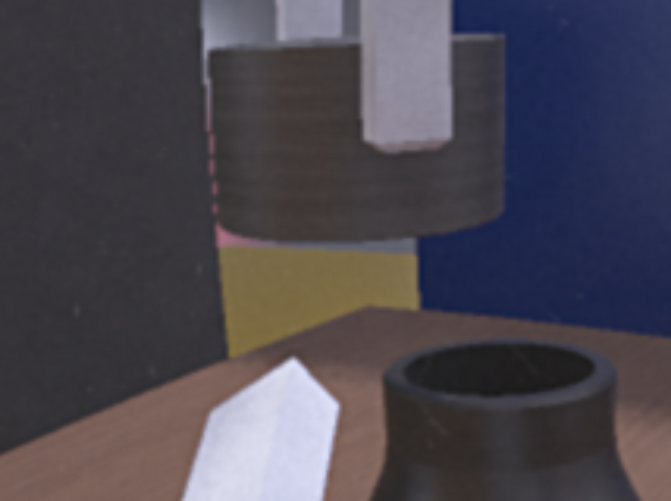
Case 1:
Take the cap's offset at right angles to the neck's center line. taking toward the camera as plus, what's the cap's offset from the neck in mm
+8.4 mm
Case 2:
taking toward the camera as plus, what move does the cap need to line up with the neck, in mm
-8.4 mm
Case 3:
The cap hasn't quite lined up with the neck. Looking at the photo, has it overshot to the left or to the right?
It has overshot to the left.
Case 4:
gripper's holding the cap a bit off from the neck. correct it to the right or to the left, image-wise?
to the right
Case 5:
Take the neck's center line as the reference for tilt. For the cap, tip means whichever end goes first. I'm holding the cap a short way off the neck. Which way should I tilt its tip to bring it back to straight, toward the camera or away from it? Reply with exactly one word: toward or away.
toward
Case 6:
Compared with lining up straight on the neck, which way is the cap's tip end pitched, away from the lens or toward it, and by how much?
Away from the lens, 3°
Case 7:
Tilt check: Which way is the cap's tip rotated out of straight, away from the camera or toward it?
The tip is rotated 3° away from the camera.
